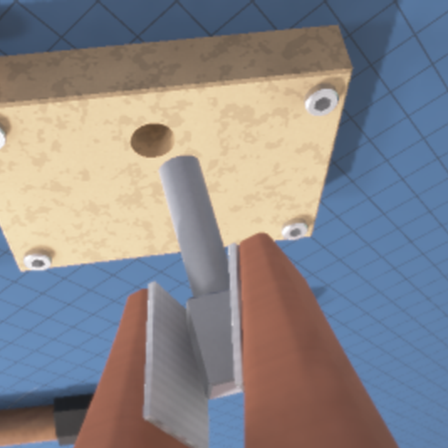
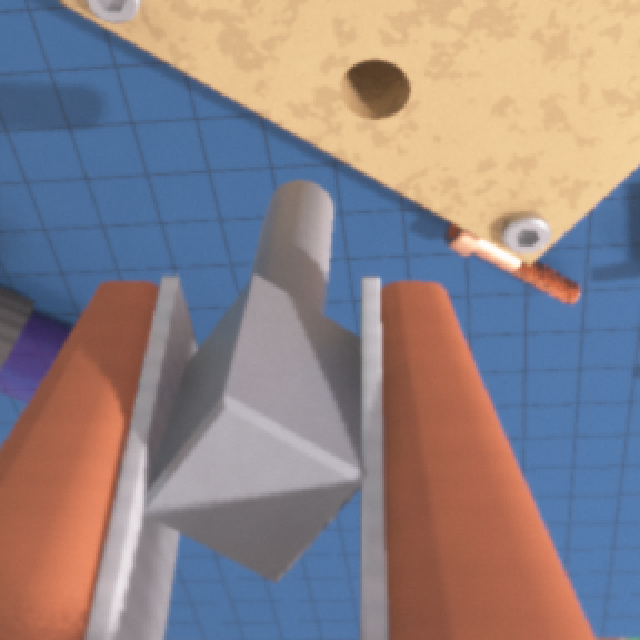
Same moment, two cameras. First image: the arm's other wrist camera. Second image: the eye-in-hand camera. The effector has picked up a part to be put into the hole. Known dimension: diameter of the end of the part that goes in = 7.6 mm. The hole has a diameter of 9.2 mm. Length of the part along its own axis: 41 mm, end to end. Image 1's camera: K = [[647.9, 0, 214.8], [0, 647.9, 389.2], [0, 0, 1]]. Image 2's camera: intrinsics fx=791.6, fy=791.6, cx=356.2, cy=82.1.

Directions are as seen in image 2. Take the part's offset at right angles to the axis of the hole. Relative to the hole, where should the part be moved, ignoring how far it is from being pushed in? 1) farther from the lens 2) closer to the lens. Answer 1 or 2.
2
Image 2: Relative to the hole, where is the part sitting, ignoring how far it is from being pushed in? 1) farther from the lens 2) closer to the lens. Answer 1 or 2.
1
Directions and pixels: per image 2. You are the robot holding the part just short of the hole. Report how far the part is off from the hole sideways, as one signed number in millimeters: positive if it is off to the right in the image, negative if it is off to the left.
-7.8 mm
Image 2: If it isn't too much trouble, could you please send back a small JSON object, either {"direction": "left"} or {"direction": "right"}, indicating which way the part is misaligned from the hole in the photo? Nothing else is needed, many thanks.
{"direction": "left"}
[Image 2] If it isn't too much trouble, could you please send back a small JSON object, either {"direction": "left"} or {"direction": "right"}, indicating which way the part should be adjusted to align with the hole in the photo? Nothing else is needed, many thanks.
{"direction": "right"}
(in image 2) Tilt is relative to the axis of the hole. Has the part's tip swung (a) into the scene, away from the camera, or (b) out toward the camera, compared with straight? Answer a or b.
a
